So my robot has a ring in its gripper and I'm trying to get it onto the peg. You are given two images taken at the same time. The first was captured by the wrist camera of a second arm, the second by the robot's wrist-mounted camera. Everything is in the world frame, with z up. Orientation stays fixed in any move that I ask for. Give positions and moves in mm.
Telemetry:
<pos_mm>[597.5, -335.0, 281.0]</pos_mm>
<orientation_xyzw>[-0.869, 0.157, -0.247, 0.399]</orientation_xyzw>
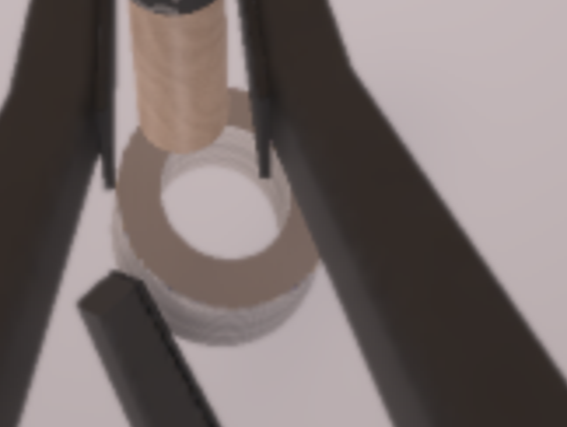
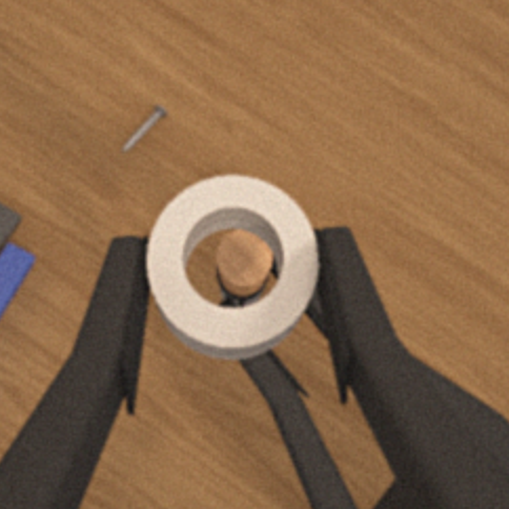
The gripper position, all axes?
[597.5, -335.0, 281.0]
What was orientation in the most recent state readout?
[-0.869, 0.157, -0.247, 0.399]
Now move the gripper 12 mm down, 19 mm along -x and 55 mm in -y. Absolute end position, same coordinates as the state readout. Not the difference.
[578.5, -390.0, 269.0]
